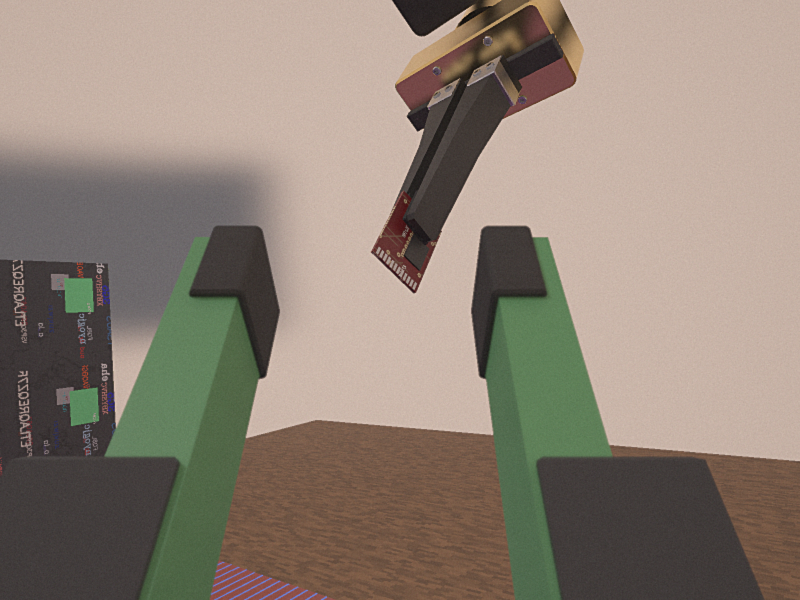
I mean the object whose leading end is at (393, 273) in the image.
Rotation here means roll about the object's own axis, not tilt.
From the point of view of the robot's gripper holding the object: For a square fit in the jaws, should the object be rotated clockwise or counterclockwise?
Counterclockwise
